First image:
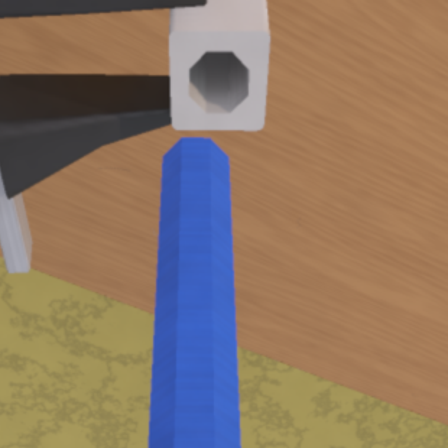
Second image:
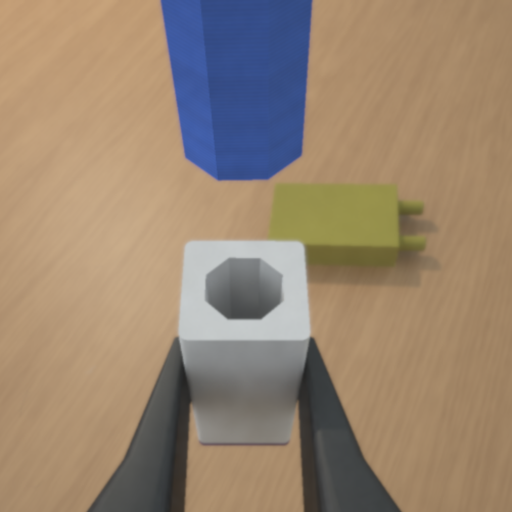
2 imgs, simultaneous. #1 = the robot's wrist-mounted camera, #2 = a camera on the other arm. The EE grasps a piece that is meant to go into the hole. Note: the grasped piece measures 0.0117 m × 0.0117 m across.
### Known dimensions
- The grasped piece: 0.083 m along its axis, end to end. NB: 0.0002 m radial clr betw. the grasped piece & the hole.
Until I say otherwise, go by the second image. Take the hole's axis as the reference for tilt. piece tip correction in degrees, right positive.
-2
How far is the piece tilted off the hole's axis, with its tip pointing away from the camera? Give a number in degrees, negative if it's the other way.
0
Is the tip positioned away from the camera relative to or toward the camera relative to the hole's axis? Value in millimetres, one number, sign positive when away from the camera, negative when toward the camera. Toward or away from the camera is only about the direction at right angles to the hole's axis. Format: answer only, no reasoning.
-5
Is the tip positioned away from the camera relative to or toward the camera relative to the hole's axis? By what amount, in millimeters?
5 mm toward
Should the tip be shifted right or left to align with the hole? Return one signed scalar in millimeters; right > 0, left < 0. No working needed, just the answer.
0
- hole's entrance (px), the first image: (218,83)
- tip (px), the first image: (195,169)
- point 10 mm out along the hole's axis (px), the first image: (219,110)
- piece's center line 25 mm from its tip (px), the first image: (195,256)
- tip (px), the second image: (243,141)
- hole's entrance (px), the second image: (244,287)
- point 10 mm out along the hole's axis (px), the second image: (244,241)
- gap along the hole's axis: 29 mm
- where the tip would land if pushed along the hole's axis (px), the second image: (243,311)
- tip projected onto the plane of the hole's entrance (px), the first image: (196,82)
